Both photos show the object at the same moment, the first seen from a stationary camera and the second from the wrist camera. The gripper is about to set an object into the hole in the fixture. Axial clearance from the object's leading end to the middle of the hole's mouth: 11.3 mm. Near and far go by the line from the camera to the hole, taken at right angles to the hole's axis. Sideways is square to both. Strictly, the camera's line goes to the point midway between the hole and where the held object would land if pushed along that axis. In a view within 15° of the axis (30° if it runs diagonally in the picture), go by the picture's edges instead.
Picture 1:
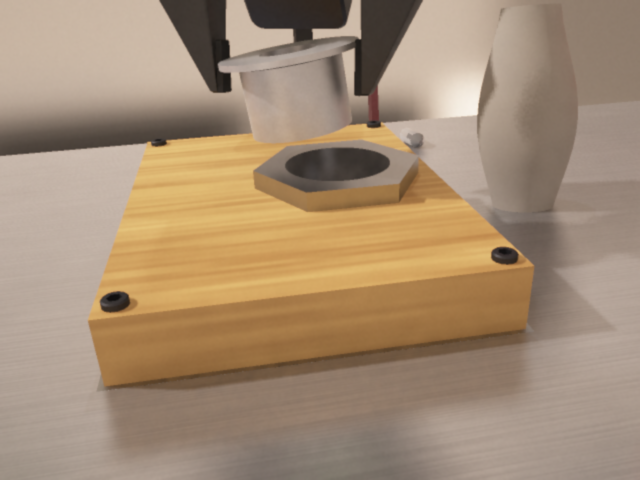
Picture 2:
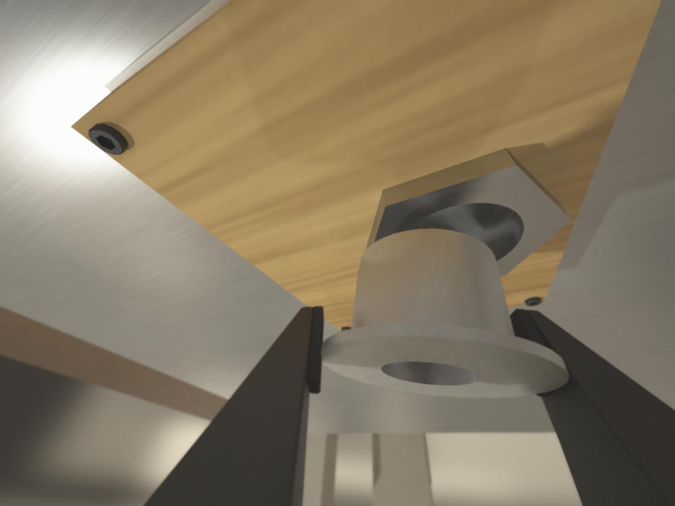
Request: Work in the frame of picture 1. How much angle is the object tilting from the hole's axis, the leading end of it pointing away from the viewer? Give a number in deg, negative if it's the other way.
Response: -2
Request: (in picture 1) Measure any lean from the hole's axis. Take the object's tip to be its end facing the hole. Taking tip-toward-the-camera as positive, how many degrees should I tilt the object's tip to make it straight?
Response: -2 degrees
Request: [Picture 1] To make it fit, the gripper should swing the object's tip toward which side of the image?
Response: Left
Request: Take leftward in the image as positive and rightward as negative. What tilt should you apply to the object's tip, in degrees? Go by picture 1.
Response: 8°
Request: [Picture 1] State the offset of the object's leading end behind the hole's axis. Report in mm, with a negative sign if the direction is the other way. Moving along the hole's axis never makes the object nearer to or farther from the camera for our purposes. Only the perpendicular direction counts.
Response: 7
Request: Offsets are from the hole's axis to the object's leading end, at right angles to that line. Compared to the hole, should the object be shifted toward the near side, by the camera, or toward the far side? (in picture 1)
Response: Toward the near side, 7 mm.
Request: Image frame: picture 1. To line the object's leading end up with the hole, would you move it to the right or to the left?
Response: right
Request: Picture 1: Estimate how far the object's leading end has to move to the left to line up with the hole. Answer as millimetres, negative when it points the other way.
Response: -12
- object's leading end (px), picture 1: (302, 127)
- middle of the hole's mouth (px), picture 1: (337, 162)
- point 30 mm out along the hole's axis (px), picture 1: (335, 76)
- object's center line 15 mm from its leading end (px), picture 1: (294, 85)
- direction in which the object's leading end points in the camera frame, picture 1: [0.17, 0.90, 0.40]
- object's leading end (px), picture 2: (422, 271)
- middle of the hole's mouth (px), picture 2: (455, 246)
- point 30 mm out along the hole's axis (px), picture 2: (486, 343)
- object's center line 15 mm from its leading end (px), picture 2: (425, 322)
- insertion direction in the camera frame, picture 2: [0.01, -0.81, 0.59]
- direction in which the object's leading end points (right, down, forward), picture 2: [0.15, -0.80, 0.58]
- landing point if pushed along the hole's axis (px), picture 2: (415, 239)
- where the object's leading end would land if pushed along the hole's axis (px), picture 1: (304, 158)
